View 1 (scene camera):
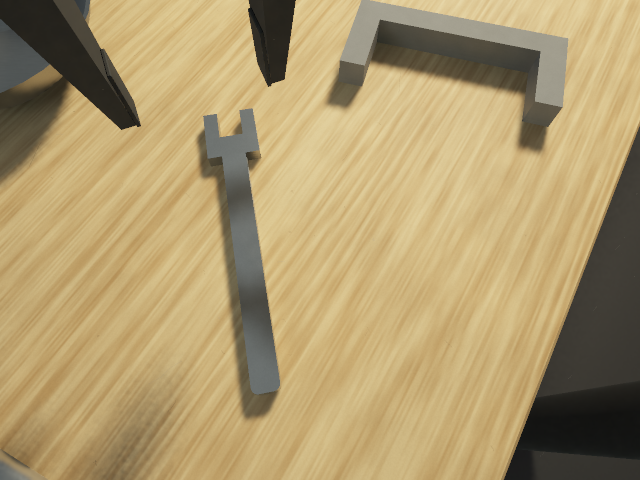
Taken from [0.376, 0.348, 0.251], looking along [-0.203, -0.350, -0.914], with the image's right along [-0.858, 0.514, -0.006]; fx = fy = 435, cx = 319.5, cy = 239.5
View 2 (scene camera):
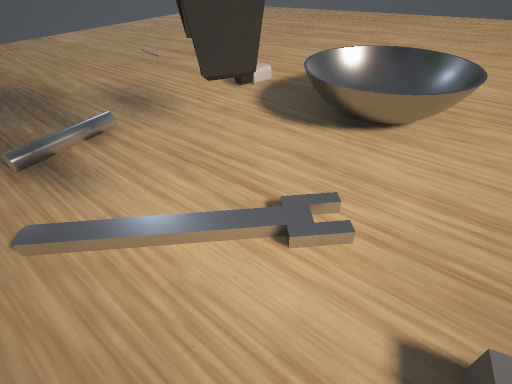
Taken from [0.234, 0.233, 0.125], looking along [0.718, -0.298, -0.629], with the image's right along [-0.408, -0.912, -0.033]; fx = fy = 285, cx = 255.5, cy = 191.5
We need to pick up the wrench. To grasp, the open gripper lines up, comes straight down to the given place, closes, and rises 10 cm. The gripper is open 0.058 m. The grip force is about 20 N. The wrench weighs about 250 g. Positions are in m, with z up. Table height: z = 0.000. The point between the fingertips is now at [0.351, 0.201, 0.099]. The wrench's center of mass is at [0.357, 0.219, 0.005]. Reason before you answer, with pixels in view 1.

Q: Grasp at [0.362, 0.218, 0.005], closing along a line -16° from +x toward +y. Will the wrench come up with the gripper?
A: Open fingertips: [188, 236] and [279, 215]
Their height above the table: 0.005 m
Way in: clear.
The fingers overlap it by 0.004 m from their tips.
Width at the pads: 0.016 m
Once gripped, the pads press on it head-on.
Weight: about 250 g
Center of mass: [244, 223], 0.001 m horizontally from the middle of where it's gripped
The pads can hold that.
Answer: Yes
